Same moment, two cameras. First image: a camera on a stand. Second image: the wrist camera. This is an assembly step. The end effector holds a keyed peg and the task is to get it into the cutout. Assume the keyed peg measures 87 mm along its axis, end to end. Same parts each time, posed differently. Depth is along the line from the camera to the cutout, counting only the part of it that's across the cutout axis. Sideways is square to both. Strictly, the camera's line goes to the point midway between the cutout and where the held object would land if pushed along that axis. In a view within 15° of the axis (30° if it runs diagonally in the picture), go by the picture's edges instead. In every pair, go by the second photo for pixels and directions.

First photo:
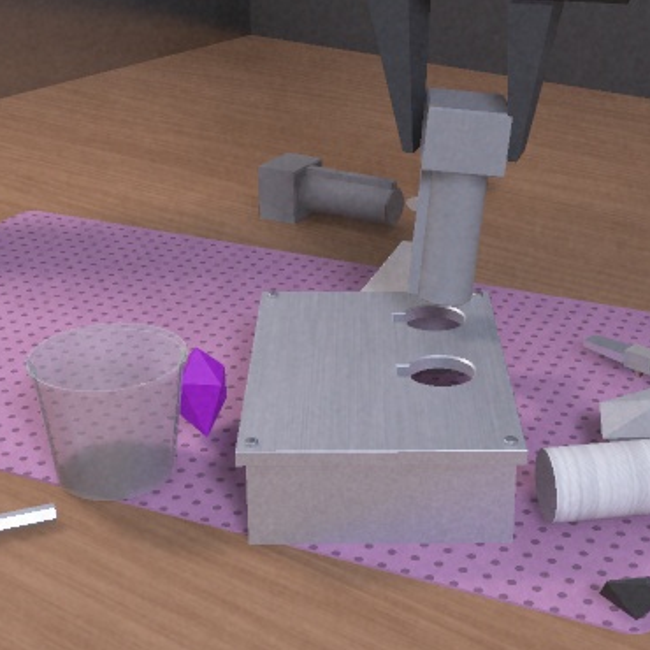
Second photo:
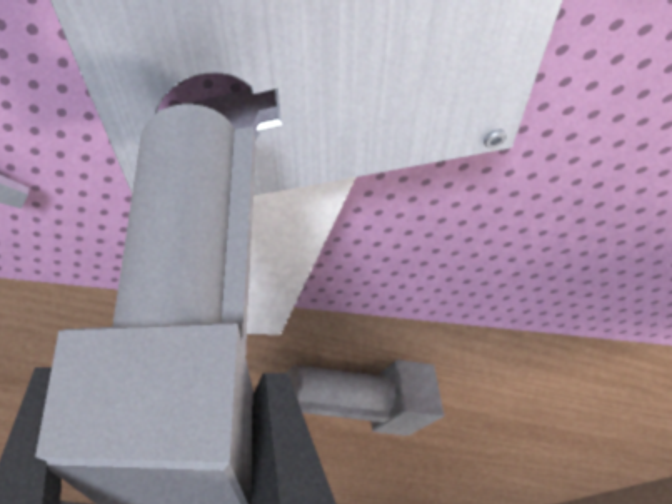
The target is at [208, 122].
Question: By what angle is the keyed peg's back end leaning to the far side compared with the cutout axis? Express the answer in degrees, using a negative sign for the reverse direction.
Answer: 1

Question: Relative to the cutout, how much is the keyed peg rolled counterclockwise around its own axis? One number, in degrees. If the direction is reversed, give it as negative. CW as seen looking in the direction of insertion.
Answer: -1

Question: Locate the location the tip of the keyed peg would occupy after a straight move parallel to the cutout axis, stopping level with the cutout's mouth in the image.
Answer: [188, 105]

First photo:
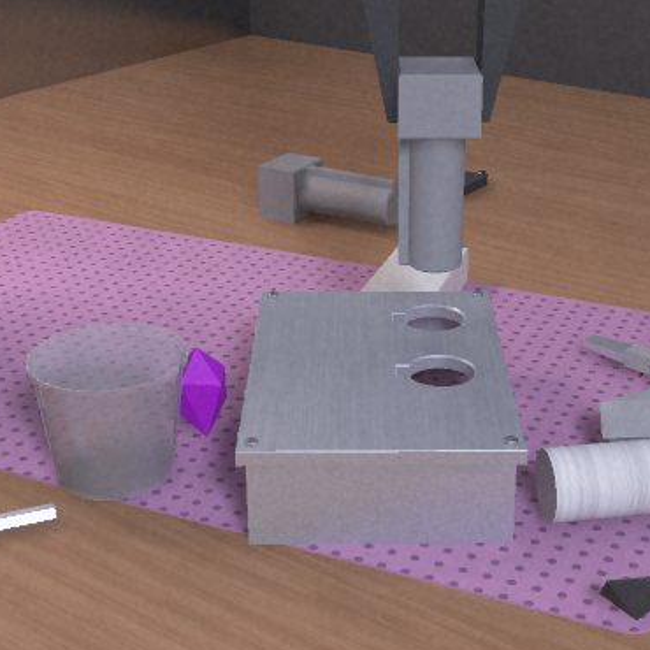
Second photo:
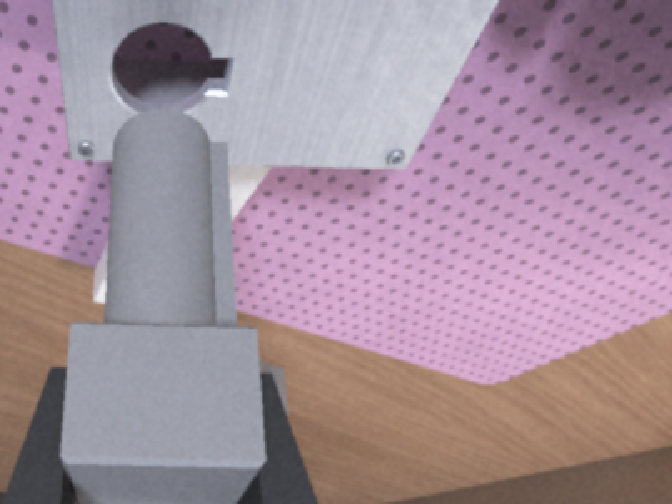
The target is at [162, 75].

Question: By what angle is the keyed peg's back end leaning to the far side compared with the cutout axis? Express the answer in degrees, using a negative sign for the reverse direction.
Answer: 0

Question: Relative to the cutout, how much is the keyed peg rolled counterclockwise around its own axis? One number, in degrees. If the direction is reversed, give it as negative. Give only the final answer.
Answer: 0

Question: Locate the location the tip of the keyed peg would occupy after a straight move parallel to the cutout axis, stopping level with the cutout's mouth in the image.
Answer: [162, 75]

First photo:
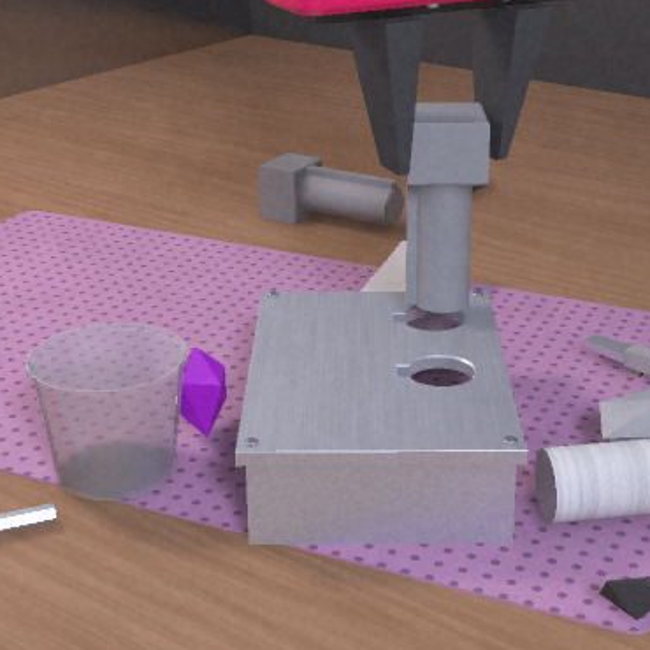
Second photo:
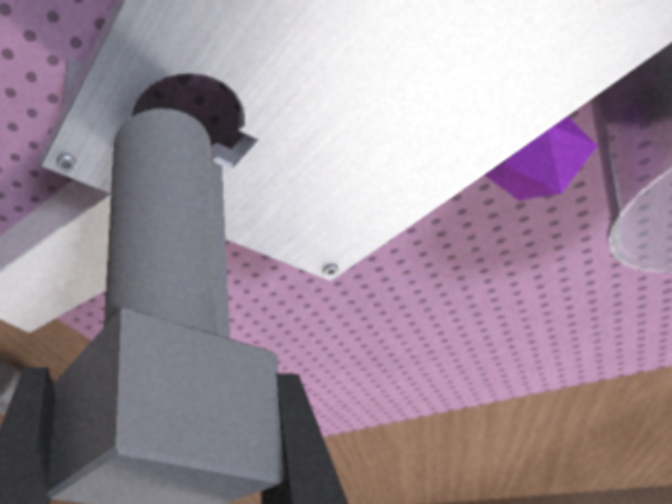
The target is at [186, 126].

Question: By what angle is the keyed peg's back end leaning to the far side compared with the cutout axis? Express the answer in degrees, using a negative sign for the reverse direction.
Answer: 0

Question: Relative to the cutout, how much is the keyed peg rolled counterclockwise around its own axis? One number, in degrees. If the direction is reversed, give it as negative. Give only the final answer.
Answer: 1

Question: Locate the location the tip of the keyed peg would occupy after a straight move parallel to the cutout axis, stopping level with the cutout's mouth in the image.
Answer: [161, 134]

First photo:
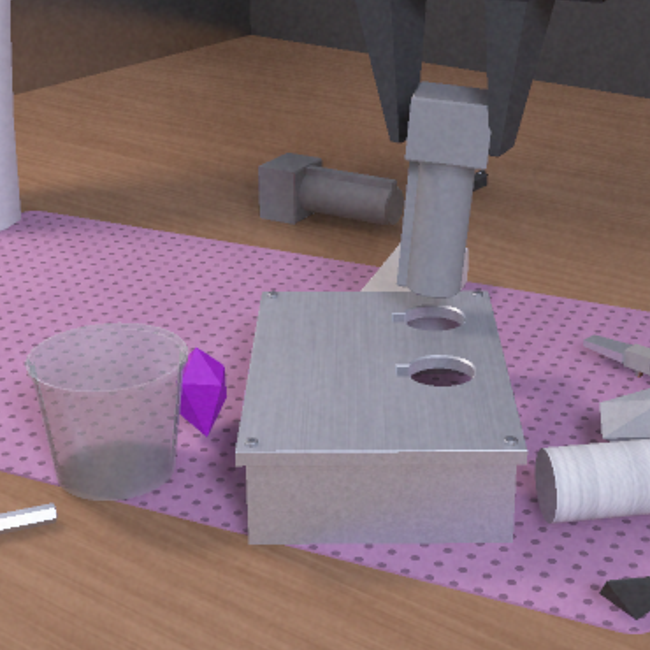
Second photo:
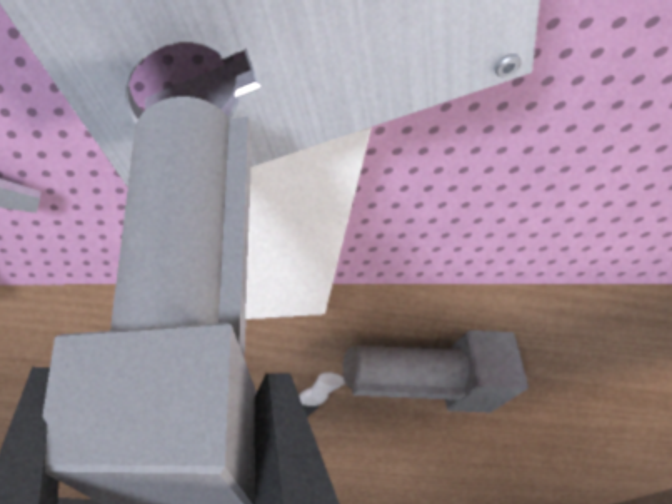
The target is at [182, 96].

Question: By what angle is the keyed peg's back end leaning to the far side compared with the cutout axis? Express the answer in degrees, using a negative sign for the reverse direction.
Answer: 3

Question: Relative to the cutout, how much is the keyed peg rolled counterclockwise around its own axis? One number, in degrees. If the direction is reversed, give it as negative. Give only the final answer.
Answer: -8

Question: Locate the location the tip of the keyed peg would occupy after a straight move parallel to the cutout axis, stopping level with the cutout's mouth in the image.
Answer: [183, 94]

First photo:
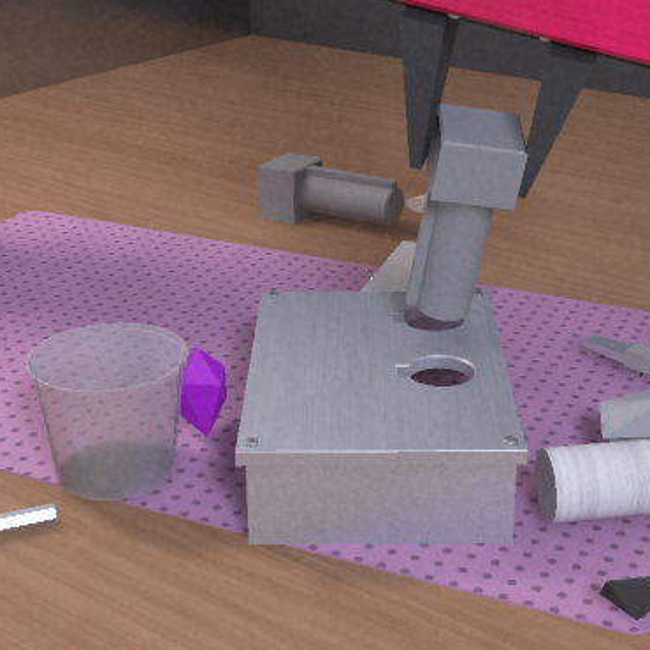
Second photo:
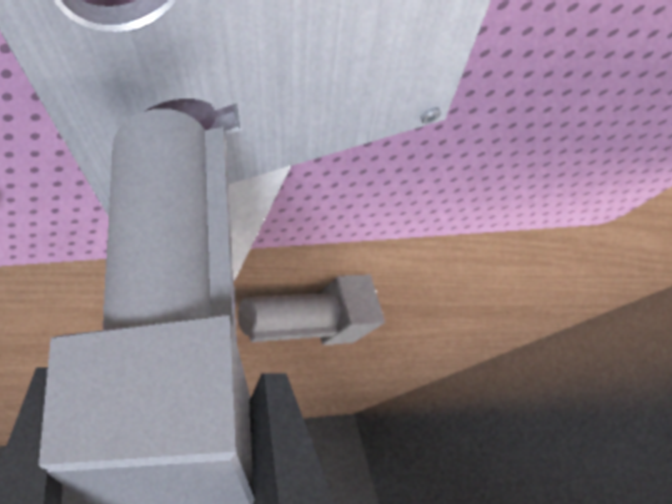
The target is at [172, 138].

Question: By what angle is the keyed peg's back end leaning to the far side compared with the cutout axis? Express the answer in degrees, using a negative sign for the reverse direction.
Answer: -12

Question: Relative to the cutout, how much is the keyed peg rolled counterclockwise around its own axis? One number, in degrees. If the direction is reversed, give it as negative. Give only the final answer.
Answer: 1

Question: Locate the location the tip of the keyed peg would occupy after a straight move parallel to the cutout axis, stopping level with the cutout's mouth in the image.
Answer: [152, 110]

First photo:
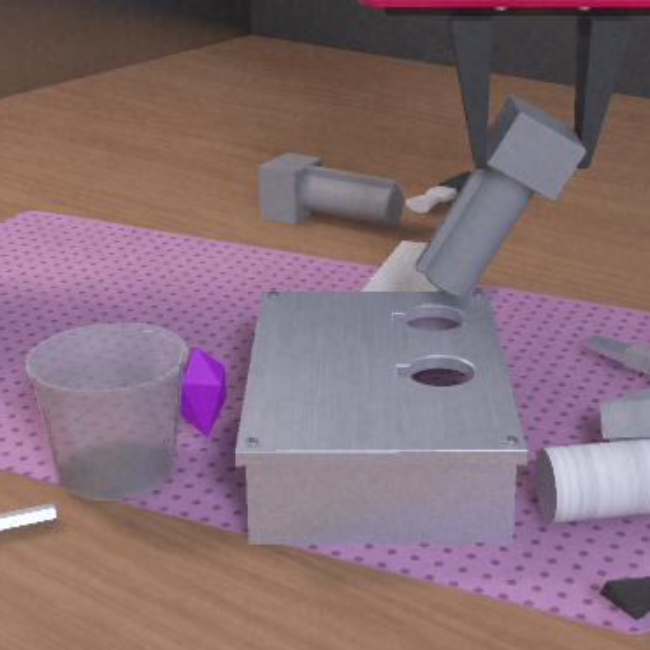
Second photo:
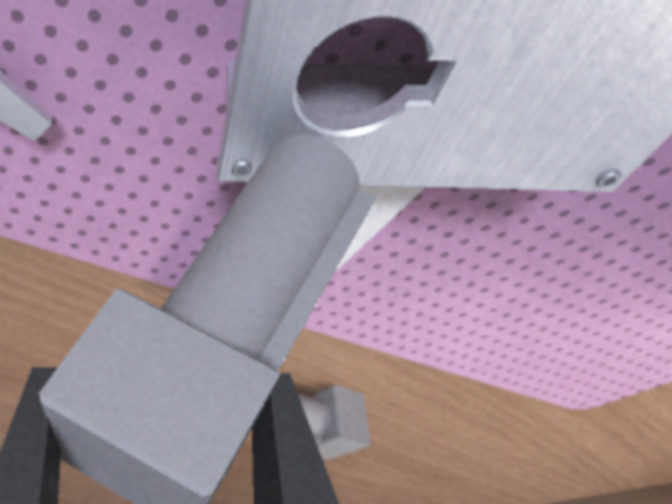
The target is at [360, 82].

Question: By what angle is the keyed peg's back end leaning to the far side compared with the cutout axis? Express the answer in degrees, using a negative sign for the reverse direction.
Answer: -13

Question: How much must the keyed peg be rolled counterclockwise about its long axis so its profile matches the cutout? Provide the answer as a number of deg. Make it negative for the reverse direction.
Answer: 0

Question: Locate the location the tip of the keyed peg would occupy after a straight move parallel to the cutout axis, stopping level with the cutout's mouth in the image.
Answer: [309, 151]
